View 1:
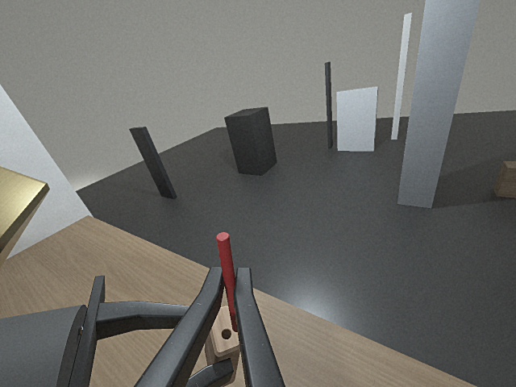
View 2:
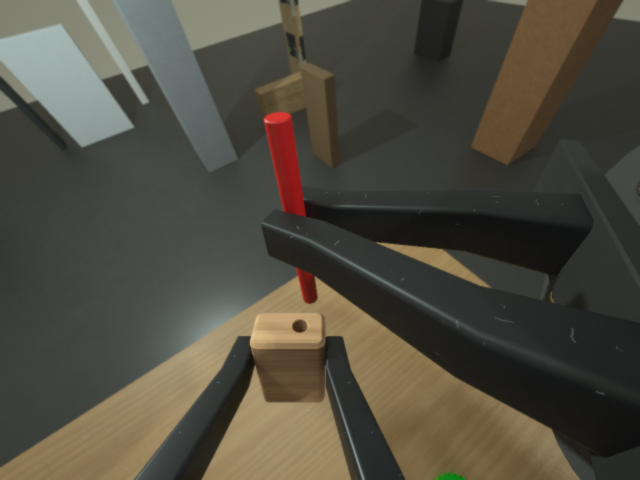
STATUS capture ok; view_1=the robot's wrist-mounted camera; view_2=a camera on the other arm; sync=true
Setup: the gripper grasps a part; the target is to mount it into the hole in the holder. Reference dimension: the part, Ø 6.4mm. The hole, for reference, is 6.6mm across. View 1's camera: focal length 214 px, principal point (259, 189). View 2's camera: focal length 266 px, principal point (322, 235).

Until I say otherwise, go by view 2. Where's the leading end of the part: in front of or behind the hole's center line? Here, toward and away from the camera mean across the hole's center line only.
behind

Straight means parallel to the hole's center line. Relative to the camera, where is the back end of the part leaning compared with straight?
Toward the camera

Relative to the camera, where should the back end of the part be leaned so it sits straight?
Away from the camera
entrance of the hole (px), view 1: (226, 334)
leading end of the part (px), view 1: (237, 327)
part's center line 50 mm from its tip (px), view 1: (228, 272)
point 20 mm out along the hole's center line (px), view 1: (228, 315)
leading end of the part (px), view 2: (310, 297)
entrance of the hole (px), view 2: (300, 325)
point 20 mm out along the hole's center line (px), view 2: (298, 293)
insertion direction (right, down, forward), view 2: [0.00, 0.83, 0.56]
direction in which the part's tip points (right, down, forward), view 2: [0.07, 0.72, 0.69]
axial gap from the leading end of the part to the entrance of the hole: 12.1 mm
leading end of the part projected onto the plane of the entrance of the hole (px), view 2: (311, 316)
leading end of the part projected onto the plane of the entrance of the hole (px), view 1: (235, 338)
